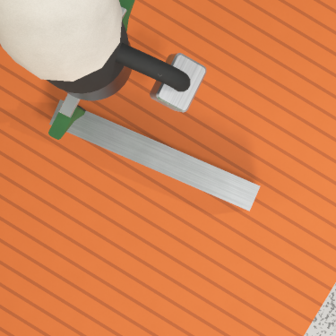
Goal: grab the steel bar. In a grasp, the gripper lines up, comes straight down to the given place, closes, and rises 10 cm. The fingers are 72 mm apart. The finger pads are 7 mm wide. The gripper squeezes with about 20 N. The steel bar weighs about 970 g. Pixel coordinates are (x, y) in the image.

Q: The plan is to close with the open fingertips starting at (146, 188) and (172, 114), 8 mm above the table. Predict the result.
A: It's held firmly, and lifts cleanly.
